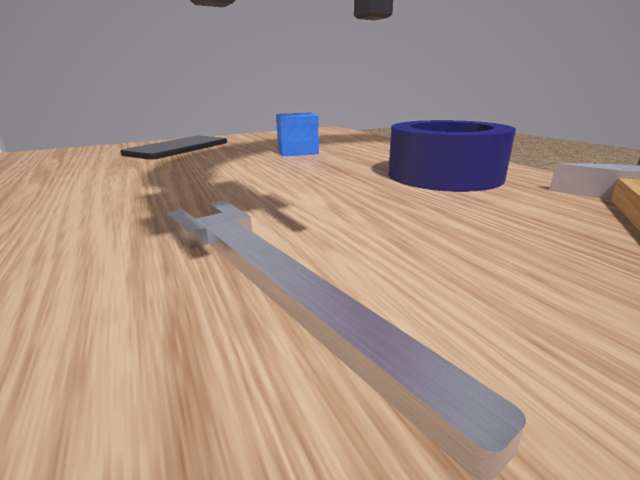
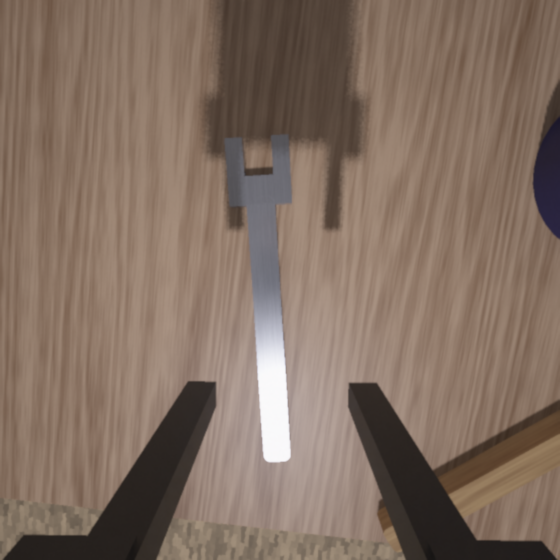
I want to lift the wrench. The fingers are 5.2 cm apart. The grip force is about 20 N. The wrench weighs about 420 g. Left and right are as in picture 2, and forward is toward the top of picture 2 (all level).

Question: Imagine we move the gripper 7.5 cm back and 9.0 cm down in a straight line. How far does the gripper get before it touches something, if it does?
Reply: All the way
